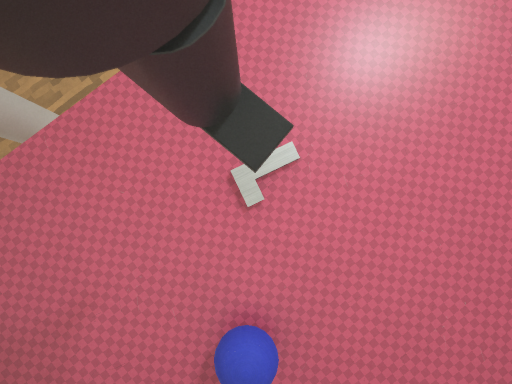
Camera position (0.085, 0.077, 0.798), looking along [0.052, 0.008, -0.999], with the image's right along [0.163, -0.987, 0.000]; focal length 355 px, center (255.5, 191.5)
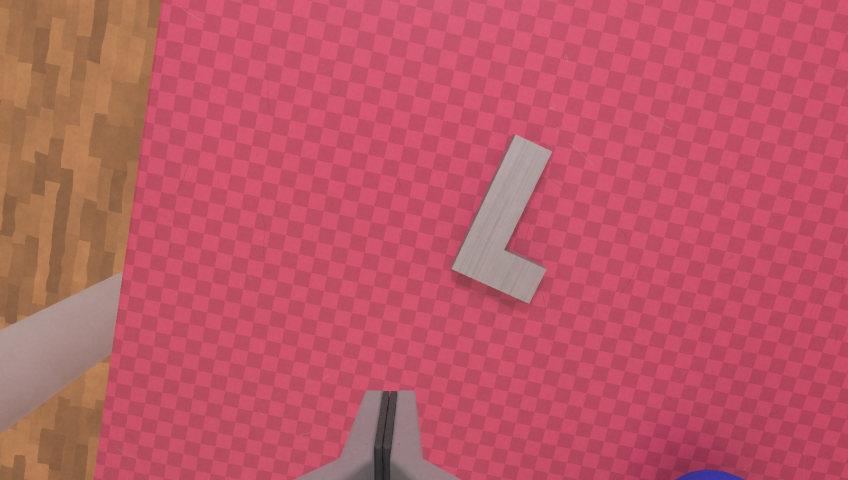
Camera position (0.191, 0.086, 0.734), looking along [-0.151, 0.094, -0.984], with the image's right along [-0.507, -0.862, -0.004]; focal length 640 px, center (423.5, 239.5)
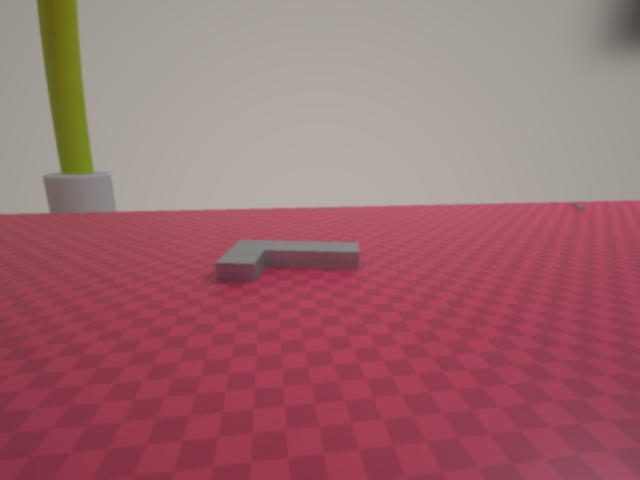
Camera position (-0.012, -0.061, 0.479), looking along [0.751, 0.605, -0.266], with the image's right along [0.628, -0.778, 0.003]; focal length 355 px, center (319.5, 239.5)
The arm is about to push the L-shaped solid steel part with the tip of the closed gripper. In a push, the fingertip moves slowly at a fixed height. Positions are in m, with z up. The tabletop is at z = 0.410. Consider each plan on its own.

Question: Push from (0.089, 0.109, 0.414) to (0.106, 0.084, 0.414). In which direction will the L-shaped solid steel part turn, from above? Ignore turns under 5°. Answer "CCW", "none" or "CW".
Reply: CCW

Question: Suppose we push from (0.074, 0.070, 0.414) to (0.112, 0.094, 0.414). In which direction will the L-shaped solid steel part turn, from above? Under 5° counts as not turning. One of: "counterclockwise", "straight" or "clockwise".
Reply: clockwise

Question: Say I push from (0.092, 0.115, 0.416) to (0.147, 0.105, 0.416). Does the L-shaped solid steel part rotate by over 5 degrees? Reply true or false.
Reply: true

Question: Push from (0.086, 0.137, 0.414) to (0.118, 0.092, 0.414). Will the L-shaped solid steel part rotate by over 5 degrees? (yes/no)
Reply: no

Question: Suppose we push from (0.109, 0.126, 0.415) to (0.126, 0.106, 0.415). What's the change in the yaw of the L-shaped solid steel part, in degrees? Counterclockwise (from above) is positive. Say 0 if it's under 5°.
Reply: -9

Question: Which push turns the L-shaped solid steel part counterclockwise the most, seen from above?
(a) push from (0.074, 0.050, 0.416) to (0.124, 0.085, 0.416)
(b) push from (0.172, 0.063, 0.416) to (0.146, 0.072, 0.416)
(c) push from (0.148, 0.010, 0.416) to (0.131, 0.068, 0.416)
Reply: (c)

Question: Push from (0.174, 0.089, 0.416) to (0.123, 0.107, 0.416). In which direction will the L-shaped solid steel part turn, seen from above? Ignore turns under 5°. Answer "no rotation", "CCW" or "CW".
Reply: CCW

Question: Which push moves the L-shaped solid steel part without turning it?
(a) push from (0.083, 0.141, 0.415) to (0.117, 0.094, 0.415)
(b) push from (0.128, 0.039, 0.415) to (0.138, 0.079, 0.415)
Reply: (a)

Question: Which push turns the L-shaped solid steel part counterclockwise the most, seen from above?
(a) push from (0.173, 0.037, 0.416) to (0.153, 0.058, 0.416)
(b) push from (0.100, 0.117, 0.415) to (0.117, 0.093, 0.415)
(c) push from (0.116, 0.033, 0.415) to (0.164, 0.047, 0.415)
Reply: (c)
